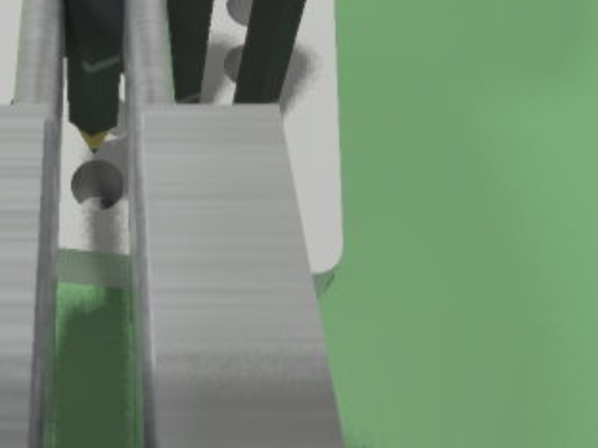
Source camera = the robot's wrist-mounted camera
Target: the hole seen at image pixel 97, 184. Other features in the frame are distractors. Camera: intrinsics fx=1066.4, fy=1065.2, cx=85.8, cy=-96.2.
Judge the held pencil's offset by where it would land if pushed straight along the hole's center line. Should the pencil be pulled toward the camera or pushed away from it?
pushed

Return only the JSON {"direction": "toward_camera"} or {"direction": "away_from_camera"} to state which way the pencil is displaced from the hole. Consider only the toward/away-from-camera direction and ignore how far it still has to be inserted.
{"direction": "toward_camera"}

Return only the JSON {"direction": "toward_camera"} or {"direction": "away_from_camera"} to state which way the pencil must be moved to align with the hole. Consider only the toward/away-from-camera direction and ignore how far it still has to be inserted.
{"direction": "away_from_camera"}
